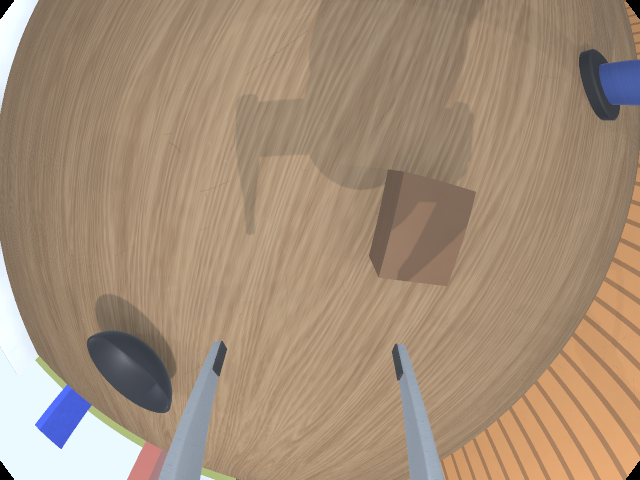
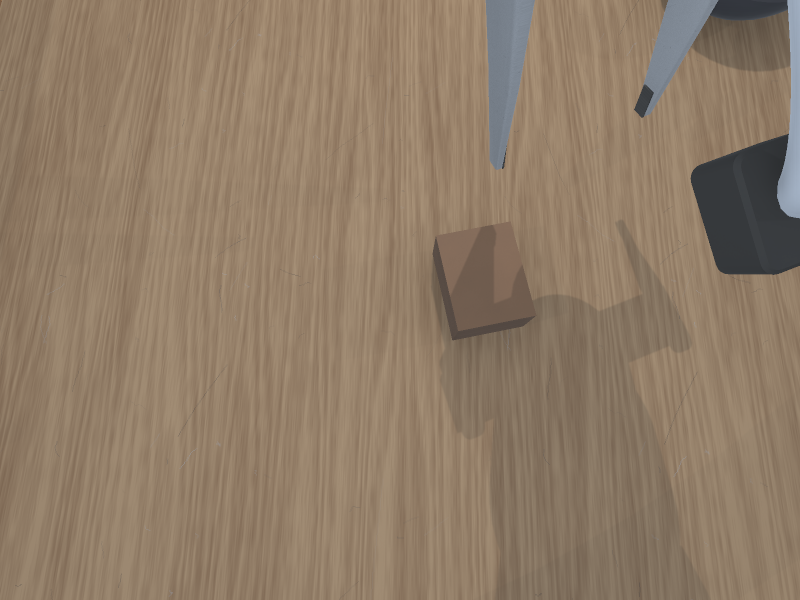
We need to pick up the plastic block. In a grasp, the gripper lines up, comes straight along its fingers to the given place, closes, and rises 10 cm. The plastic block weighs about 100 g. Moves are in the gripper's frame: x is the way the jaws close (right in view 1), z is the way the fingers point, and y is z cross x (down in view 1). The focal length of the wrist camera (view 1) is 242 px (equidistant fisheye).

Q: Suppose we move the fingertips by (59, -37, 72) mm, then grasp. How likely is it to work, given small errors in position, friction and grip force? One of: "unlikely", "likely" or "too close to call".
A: likely

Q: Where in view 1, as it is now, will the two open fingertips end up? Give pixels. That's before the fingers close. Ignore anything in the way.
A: (330, 219) and (456, 220)

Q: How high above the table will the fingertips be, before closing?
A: 12 mm
